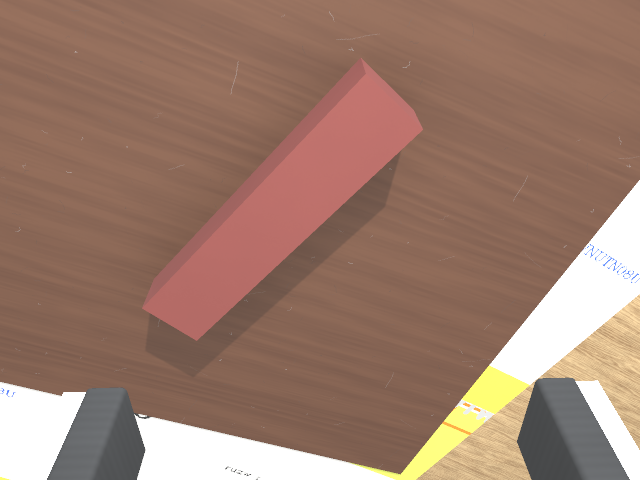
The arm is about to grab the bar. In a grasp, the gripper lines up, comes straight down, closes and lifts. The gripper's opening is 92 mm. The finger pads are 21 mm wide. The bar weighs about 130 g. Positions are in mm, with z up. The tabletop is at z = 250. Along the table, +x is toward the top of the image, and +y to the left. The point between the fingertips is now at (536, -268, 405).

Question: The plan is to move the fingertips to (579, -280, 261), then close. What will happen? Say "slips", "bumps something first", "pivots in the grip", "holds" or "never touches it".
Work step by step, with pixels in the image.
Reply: Open fingertips: (239, 68) and (457, 64)
Their height above the table: 11 mm
Way in: clear.
The fingers overlap it by 14 mm from their tips.
They meet a corner or a slope.
That's too steep for friction to hold.
Answer: slips

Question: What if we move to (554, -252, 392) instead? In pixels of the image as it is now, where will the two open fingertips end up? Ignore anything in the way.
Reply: (69, 329) and (456, 320)

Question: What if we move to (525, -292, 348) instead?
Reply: (259, 302) and (529, 297)

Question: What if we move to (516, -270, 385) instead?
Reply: (177, 406) and (494, 399)

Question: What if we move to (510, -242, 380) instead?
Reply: (88, 407) and (392, 401)

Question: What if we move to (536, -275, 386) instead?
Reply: (182, 361) and (525, 353)

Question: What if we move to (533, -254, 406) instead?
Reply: (77, 435) and (464, 426)
